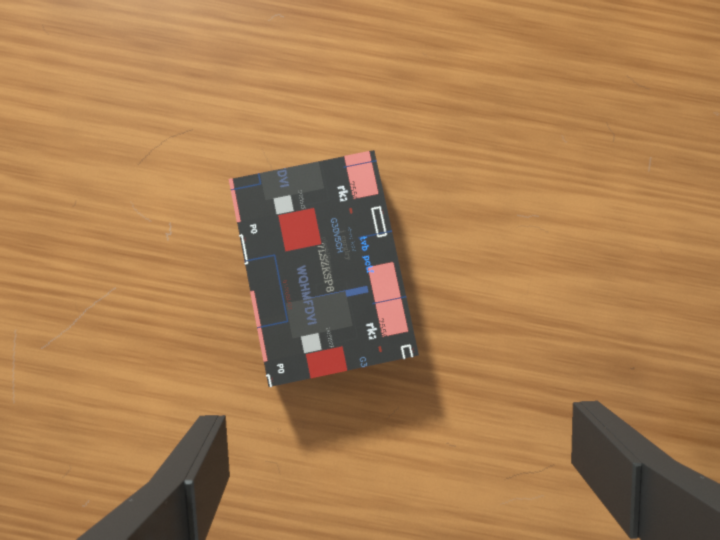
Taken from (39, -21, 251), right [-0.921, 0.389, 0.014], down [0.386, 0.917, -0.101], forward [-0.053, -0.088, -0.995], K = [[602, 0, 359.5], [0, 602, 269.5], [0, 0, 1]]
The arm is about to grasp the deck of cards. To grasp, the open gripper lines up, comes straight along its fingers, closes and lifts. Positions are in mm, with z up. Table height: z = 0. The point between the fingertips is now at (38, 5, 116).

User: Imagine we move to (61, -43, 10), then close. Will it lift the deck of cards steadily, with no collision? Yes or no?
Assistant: No

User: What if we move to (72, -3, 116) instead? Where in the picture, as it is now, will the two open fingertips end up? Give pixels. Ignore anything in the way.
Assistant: (69, 472) and (416, 459)
